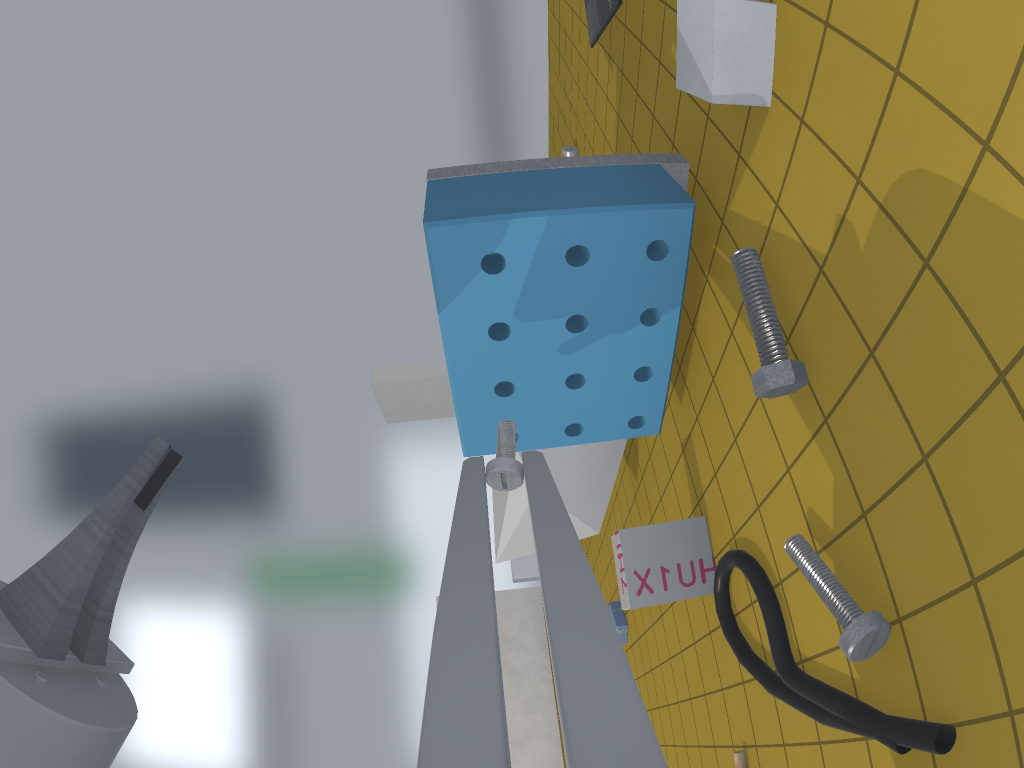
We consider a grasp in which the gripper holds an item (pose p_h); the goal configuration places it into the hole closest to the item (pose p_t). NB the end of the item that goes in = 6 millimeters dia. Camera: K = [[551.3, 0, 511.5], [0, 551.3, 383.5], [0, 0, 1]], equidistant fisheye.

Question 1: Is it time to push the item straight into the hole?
Not yet. Tilt the item's back end 8° to the right, pivoting on its tip. Shift the item 0.6 mm to the right and 3.3 mm away from the viewer. Then guide it straight in.
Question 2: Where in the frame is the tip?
[507, 425]
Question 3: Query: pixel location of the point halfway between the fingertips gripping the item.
[502, 458]
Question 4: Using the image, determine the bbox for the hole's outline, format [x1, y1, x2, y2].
[494, 381, 515, 397]
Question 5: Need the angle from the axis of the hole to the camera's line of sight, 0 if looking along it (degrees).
43°
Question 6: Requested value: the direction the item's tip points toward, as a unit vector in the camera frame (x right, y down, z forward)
[0.04, -0.68, 0.73]
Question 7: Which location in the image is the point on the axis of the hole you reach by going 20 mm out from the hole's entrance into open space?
[510, 430]
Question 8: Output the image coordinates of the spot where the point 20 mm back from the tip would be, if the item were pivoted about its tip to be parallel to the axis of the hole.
[513, 473]
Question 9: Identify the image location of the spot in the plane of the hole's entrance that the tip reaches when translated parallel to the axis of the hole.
[502, 382]
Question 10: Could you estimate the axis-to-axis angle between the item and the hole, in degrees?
8°
